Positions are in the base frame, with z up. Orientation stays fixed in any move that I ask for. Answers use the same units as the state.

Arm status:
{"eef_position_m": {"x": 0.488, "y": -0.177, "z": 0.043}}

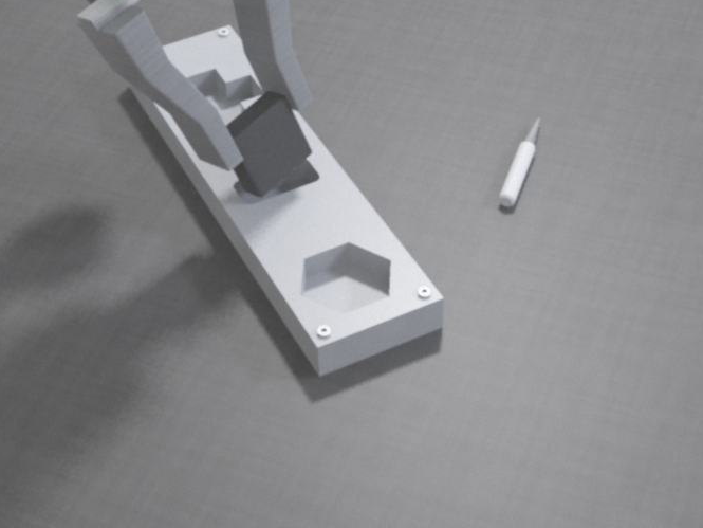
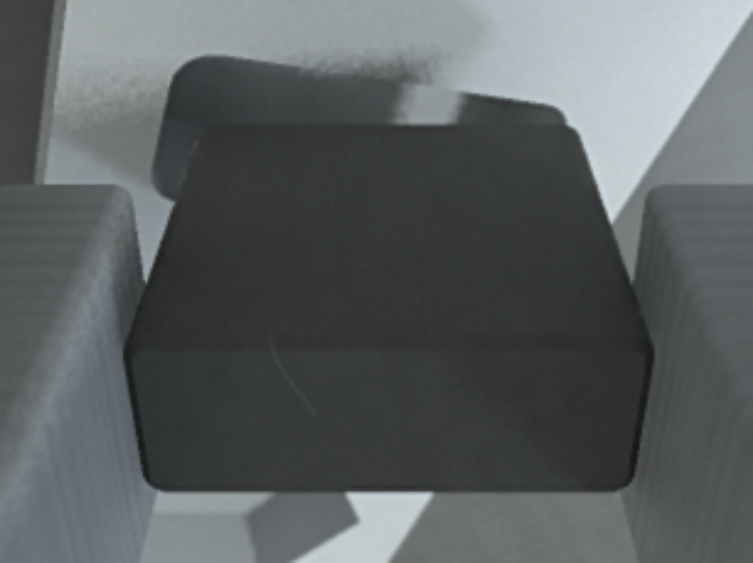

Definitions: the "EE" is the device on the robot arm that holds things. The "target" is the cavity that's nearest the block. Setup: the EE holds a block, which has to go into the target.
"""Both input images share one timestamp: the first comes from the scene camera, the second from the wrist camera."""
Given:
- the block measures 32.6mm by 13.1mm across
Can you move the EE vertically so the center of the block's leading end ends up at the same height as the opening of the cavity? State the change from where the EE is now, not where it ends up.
{"x": 0.000, "y": 0.000, "z": -0.005}
